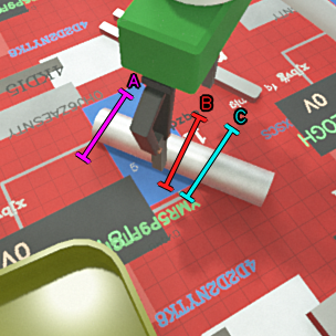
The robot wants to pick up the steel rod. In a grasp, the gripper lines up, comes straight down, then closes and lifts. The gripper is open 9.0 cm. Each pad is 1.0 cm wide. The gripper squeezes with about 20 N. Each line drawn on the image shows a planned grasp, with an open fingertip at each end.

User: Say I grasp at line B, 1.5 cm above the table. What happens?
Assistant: It's held firmly, and lifts cleanly.
